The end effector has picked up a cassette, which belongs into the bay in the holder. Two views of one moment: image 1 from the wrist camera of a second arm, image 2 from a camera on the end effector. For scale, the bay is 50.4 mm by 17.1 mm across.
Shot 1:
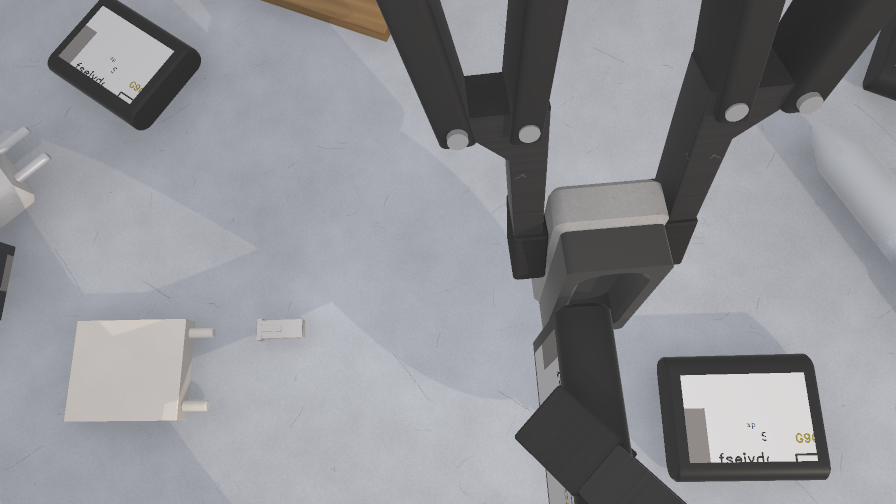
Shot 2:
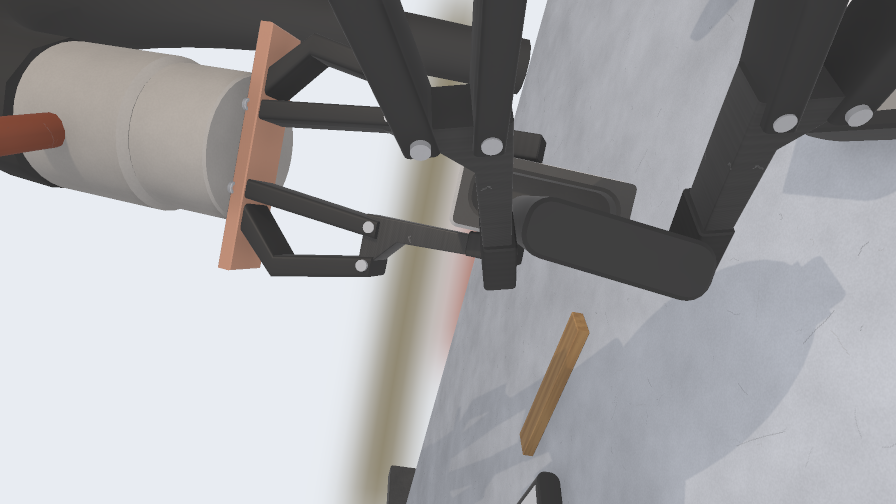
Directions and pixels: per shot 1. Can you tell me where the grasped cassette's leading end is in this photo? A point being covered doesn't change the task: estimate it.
(567, 324)
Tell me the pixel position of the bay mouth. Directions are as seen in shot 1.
(598, 305)
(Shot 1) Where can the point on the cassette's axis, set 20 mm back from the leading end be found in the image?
(575, 391)
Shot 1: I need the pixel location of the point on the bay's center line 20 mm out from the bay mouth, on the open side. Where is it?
(610, 374)
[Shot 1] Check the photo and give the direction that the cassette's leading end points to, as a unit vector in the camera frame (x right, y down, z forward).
[-0.04, -0.93, 0.36]
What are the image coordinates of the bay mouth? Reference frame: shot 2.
(544, 203)
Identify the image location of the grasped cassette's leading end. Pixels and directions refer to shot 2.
(572, 233)
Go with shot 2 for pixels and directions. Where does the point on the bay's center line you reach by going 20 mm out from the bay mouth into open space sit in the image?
(553, 203)
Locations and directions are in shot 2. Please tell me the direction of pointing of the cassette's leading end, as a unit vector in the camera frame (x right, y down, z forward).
[0.01, -0.10, 0.99]
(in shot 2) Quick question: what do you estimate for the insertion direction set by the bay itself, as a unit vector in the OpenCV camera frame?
[0.03, -0.07, 1.00]
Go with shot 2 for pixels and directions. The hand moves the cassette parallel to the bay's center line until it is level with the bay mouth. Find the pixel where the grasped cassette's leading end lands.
(571, 233)
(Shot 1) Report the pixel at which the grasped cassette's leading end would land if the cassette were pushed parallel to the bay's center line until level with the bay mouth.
(566, 318)
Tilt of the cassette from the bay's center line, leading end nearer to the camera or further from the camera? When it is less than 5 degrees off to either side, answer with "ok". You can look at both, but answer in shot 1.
ok
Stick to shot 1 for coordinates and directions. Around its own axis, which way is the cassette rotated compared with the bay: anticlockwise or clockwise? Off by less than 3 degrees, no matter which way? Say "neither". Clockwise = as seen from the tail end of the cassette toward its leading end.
clockwise
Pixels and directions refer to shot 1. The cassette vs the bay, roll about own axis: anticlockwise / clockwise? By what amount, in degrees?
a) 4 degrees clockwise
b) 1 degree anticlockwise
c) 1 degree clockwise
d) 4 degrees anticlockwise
a
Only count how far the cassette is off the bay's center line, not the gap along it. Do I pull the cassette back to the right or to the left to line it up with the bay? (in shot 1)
right
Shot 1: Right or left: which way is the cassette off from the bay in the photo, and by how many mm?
Left, 9.9 mm
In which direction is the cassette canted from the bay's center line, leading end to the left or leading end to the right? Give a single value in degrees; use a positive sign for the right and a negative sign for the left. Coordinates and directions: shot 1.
2
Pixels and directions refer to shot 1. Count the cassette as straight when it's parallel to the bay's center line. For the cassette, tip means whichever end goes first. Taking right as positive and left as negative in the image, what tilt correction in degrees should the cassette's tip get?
-2°
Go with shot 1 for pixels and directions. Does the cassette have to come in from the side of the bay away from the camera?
Yes
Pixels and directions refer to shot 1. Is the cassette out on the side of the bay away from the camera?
Yes
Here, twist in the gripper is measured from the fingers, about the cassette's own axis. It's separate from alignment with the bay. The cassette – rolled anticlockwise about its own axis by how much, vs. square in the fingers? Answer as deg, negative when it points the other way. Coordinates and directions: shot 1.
-21
